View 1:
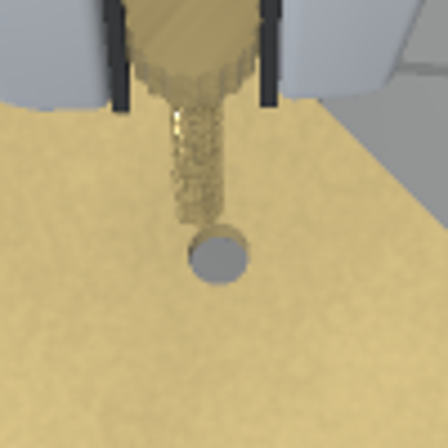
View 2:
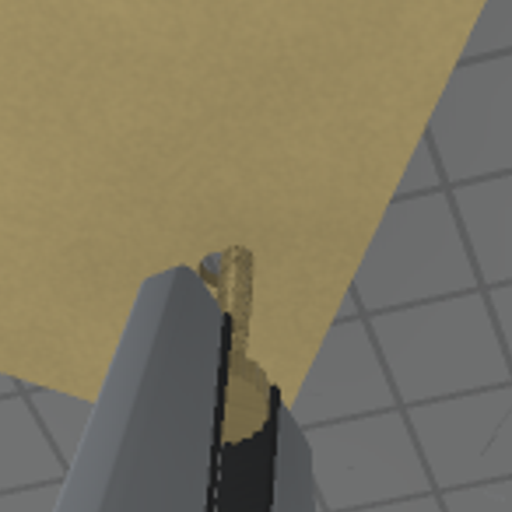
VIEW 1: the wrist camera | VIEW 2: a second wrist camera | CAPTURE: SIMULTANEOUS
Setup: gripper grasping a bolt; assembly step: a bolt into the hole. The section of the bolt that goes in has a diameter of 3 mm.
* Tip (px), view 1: (198, 206)
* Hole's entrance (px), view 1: (218, 254)
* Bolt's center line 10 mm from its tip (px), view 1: (195, 113)
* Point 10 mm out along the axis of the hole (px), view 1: (215, 173)
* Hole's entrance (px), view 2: (220, 270)
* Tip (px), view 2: (237, 259)
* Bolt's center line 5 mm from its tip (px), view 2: (233, 295)
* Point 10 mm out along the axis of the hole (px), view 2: (207, 343)
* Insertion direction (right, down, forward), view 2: [0.03, -0.69, 0.72]
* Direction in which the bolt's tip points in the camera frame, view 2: [0.00, -0.69, 0.72]
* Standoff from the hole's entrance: 1.1 mm
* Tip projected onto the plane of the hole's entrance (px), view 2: (238, 251)
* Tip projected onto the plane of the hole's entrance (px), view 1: (199, 215)
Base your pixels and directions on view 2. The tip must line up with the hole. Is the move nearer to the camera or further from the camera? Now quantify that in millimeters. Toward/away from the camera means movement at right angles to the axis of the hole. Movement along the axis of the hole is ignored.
2.3 mm further
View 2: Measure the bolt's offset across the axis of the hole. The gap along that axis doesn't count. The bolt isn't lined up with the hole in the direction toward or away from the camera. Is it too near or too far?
Too near
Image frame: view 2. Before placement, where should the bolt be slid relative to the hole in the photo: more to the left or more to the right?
It should be slid more to the left.
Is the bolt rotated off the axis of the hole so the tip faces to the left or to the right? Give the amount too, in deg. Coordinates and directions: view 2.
2° left
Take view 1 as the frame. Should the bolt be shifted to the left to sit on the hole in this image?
No
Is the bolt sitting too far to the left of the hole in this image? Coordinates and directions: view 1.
Yes
